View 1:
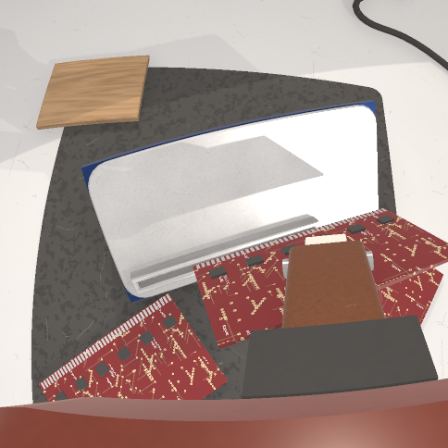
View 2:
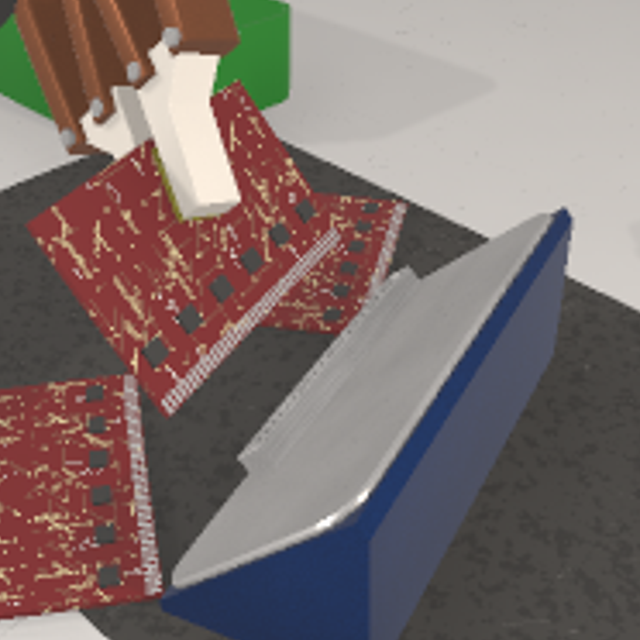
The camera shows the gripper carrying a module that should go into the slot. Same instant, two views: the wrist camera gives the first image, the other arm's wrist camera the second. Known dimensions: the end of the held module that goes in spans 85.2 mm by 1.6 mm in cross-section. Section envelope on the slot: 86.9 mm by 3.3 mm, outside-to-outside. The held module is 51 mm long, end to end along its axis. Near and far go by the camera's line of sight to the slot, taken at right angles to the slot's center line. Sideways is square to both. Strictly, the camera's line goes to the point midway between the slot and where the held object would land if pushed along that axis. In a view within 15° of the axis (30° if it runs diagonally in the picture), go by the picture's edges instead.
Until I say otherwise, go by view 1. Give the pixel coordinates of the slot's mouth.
[228, 257]
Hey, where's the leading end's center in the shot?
[294, 235]
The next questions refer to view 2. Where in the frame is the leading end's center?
[263, 317]
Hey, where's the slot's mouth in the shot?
[330, 350]
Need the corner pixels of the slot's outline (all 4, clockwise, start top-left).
[390, 277], [398, 272], [257, 442], [248, 447]
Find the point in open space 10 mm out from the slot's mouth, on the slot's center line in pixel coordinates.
[308, 322]
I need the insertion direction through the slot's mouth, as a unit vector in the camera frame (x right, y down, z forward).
[0.57, 0.77, 0.29]
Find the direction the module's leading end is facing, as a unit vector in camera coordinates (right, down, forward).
[0.51, 0.79, 0.33]
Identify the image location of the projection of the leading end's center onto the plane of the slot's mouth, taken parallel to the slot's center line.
[319, 386]
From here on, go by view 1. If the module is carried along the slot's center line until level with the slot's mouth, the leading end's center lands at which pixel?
[277, 215]
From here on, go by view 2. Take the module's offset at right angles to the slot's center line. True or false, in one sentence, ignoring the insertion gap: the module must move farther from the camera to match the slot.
True, it must move farther from the camera.
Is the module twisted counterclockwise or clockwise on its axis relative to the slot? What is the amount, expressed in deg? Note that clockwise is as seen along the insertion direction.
0°
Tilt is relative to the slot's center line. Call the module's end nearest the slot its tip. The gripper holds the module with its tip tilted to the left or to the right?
The tip is tilted to the left.
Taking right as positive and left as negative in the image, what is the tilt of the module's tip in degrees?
-3°
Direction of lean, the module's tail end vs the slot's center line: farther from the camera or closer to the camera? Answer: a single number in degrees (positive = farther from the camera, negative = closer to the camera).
-3
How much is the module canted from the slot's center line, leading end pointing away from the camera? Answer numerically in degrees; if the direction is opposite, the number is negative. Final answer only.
3
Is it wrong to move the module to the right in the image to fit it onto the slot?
No
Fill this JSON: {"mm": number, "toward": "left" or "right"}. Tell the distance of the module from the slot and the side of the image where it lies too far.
{"mm": 8.0, "toward": "left"}
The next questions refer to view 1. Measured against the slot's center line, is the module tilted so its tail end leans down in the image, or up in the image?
Up
